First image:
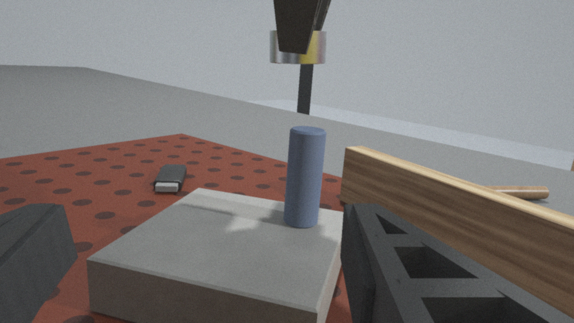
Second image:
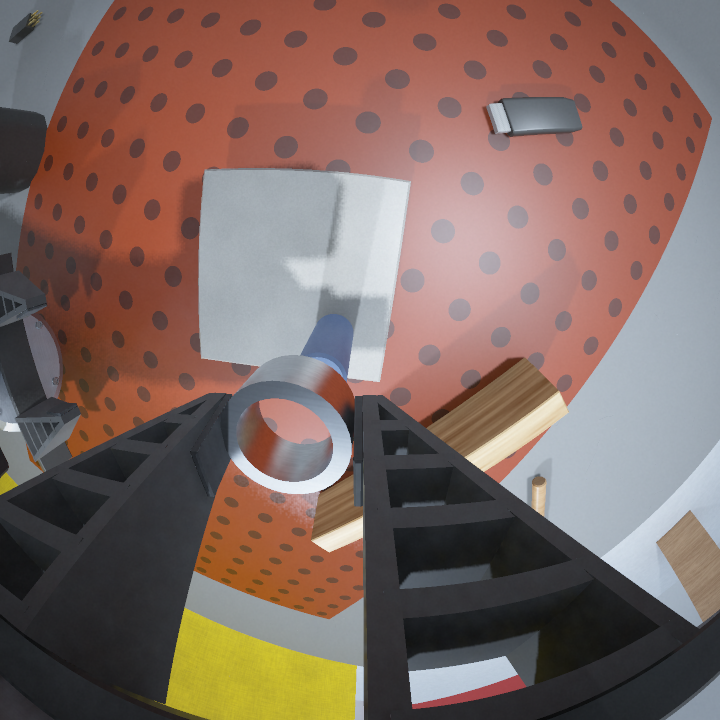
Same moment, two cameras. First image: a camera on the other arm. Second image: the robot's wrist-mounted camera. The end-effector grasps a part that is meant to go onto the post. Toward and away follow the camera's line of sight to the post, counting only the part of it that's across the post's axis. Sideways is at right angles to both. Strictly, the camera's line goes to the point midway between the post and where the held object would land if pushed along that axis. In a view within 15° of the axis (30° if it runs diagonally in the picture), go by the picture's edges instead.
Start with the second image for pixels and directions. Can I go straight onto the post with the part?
No. Tilt the part's back end 2.8° to the right and 2.1° further from the camera, pivoting on its leading end. Shift the part 2 mm to the right and 7 mm further from the camera. Then guide it straight on.
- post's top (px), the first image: (308, 129)
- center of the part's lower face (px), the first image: (297, 62)
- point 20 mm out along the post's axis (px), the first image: (312, 82)
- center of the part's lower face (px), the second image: (299, 409)
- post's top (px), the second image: (318, 379)
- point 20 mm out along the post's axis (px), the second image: (307, 417)
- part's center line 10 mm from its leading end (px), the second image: (286, 435)
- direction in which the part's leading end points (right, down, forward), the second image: [0.06, -0.34, 0.94]
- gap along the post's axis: 28 mm
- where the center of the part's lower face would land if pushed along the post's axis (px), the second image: (318, 357)
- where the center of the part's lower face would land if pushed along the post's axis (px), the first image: (292, 127)
